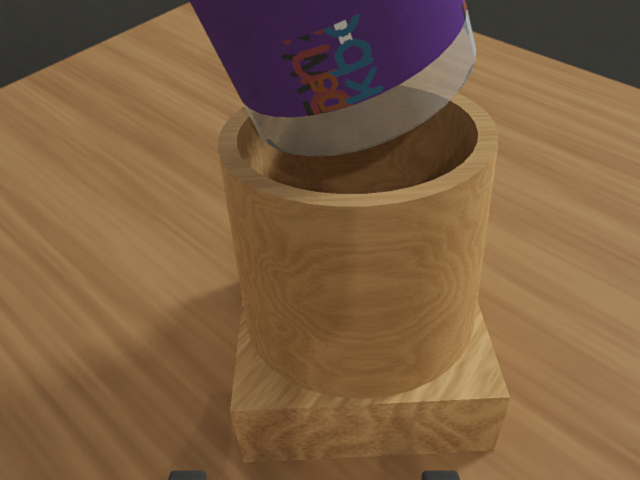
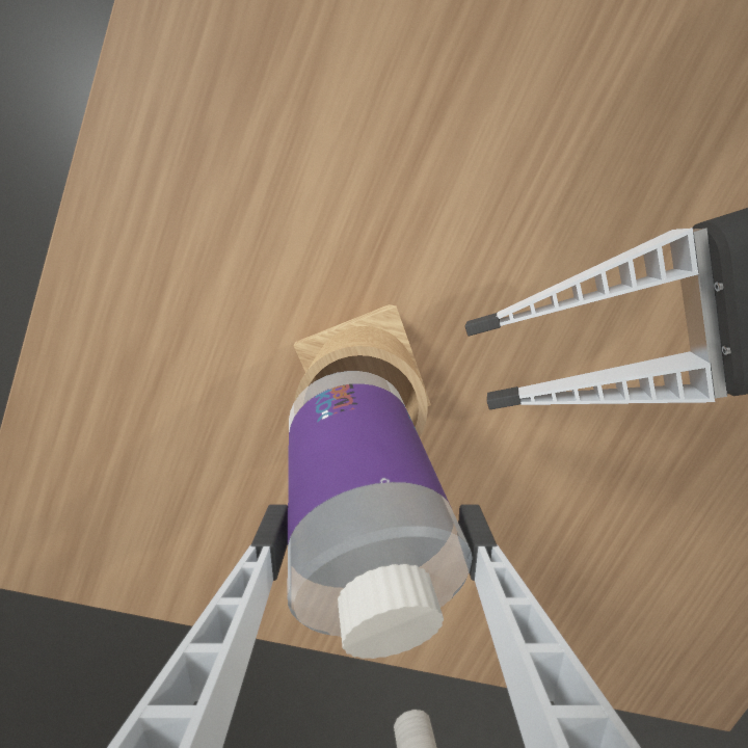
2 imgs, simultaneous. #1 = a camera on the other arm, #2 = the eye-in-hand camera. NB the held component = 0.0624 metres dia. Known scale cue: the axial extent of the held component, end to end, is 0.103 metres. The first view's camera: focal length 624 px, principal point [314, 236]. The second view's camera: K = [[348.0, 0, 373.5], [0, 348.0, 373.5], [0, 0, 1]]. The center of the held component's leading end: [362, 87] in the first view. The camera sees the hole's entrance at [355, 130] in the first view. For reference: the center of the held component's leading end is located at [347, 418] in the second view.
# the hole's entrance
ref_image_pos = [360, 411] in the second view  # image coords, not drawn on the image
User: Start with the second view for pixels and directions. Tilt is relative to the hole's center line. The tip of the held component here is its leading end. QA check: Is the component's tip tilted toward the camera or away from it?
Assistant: The tip is tilted 13° toward the camera.
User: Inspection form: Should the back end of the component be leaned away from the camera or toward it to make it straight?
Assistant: The back end should be leaned 13° toward the camera.
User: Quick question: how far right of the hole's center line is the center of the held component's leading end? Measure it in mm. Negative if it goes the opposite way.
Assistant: -6.8
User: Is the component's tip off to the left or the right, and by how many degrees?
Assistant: The left, 13°
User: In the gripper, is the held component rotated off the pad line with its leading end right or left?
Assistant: left
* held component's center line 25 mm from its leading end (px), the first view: [331, 3]
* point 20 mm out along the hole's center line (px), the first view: [354, 59]
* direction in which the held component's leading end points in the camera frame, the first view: [0.36, 0.69, 0.63]
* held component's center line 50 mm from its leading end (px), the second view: [363, 491]
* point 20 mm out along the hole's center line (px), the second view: [359, 426]
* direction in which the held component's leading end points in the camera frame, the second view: [-0.20, -0.52, 0.83]
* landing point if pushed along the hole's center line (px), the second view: [348, 411]
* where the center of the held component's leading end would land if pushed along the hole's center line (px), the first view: [362, 119]
